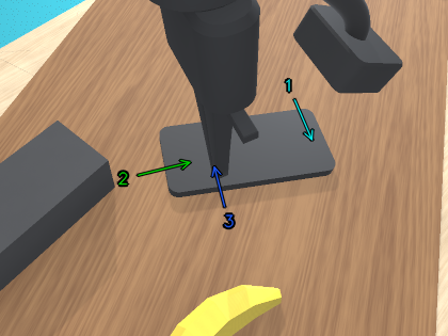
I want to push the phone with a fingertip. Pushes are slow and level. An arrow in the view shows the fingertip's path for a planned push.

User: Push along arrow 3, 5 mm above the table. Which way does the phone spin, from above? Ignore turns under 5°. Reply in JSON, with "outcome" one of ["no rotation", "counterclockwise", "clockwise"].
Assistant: {"outcome": "clockwise"}

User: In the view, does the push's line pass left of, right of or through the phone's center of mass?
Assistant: Left of it

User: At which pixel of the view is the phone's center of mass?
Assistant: (244, 150)

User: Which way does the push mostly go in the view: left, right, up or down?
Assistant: up
